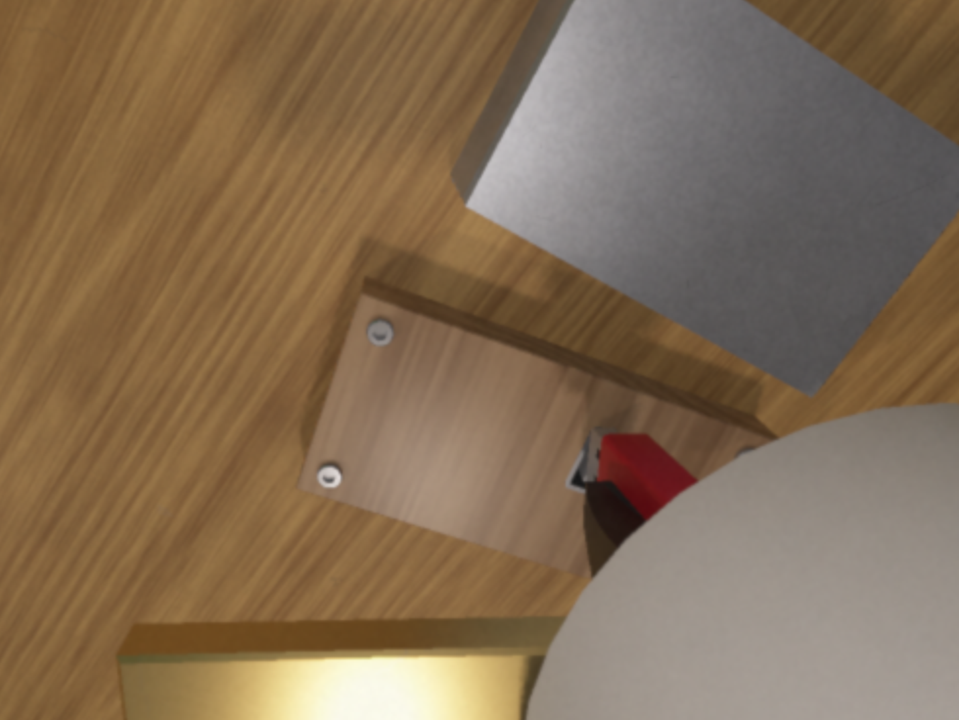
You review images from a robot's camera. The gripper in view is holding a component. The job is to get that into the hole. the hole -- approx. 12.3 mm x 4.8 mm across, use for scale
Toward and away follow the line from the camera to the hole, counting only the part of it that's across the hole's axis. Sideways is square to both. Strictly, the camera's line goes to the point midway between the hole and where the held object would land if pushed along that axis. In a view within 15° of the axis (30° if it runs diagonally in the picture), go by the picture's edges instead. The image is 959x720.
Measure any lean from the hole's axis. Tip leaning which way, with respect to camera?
Away from the camera.

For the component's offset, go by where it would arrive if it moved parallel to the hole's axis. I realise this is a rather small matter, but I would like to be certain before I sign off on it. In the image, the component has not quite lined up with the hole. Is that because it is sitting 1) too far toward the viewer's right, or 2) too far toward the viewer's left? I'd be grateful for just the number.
1

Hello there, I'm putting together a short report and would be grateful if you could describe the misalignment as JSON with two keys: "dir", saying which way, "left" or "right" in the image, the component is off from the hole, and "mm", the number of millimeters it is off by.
{"dir": "right", "mm": 1.4}

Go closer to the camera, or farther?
Farther.

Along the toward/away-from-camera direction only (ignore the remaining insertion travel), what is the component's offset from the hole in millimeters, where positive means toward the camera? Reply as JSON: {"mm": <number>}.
{"mm": 1.3}

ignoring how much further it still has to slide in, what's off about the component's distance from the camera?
it's too close

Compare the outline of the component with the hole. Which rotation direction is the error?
Counterclockwise

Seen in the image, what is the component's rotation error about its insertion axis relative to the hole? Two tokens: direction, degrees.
anticlockwise 19

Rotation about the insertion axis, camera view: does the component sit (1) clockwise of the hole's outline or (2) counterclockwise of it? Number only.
2

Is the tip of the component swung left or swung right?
It's swung left.

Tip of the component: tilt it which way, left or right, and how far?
5° to the right
